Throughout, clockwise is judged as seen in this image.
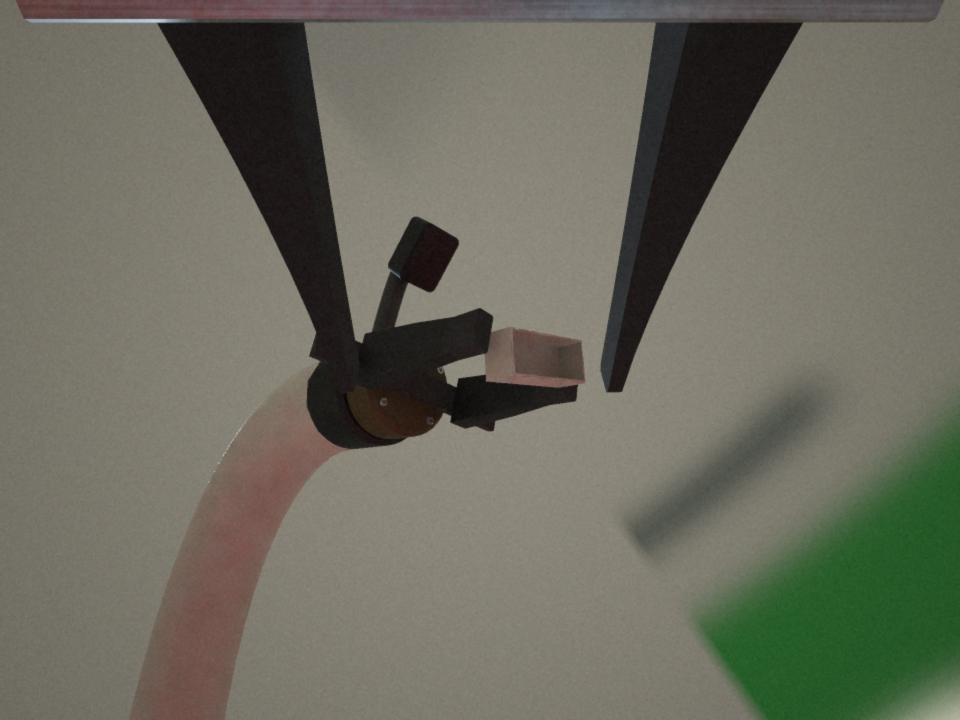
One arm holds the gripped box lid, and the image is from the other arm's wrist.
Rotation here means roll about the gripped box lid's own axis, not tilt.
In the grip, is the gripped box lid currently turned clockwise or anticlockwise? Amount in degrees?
17° anticlockwise

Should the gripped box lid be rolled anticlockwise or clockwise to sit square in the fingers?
clockwise
